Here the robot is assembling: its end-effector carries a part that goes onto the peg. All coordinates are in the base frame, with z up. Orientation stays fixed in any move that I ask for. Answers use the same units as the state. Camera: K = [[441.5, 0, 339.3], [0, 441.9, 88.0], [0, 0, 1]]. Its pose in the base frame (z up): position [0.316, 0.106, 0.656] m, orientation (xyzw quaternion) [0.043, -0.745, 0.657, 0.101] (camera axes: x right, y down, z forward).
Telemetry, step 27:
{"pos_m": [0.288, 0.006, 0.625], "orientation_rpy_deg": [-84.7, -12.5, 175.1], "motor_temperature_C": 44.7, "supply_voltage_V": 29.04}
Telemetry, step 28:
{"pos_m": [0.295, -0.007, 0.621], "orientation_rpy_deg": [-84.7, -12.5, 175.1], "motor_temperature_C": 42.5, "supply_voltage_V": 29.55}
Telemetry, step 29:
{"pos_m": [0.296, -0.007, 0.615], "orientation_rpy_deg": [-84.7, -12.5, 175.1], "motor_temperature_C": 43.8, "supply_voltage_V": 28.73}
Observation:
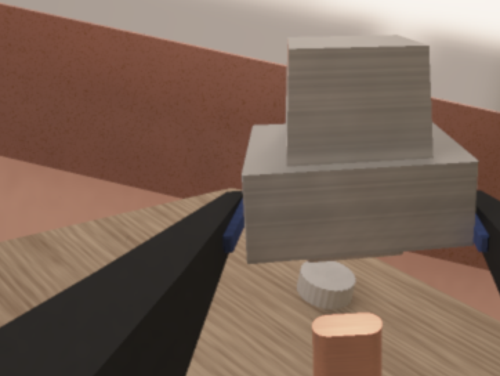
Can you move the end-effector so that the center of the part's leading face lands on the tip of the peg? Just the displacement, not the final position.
[-0.004, -0.003, -0.024]
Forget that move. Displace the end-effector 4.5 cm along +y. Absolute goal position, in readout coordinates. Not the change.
[0.296, 0.038, 0.615]
